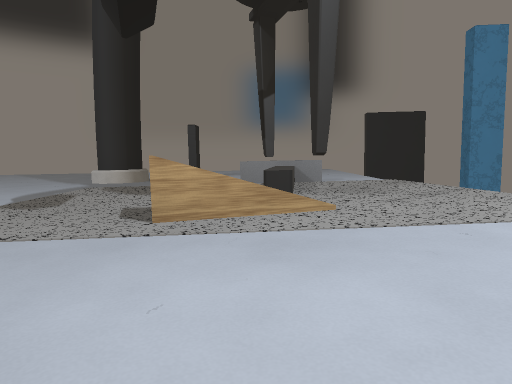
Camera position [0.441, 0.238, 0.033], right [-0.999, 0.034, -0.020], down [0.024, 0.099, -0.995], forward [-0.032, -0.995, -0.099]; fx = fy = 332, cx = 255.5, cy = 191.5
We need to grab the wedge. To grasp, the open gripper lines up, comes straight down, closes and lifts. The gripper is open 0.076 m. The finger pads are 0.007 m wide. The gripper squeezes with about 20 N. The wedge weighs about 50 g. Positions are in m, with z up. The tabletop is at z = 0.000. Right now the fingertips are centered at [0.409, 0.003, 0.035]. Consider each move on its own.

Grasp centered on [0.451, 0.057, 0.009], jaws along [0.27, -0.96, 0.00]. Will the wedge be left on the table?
Yes.

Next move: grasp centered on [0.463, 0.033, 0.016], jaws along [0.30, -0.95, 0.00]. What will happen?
It's held firmly, and lifts cleanly.

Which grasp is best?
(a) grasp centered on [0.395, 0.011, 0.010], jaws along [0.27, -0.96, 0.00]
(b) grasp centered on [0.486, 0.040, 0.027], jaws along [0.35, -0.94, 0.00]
(b)
